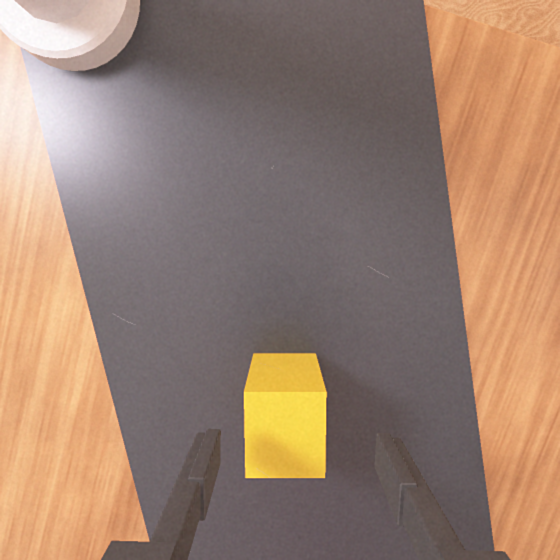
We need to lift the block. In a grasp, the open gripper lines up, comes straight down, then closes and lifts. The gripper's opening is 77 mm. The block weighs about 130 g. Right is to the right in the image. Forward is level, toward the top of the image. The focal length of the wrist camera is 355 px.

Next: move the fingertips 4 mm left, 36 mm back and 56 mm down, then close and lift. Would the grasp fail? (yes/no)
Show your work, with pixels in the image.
Open fingertips: [230, 446] and [345, 449]
Their height above the table: 29 mm
Way in: clear.
The fingers overlap it by 35 mm from their tips.
Width at the pads: 45 mm
Once gripped, the pads press on it head-on.
Weight: about 130 g
Center of mass: [284, 408], 25 mm horizontally from the middle of where it's gripped
The pads can hold that.
Answer: no
